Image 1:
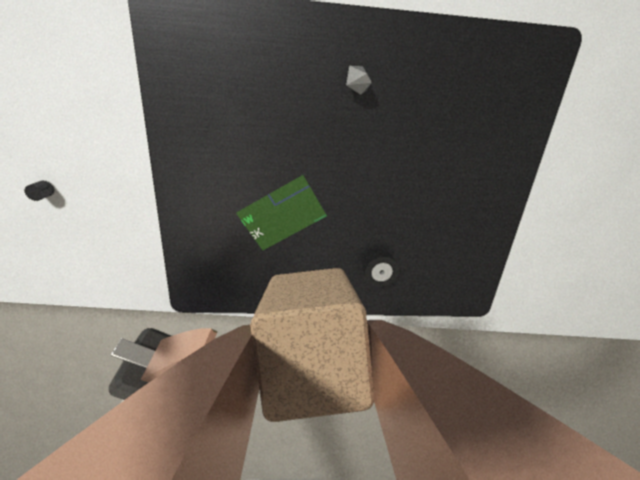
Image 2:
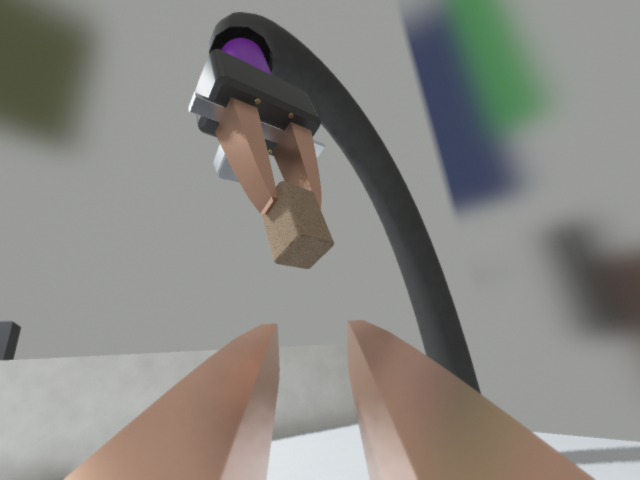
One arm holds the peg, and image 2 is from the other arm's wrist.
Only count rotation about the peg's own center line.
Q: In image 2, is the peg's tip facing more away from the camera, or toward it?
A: Toward

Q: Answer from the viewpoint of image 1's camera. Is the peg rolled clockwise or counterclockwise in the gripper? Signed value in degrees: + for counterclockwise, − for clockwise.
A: 4

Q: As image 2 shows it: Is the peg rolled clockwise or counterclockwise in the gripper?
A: Clockwise
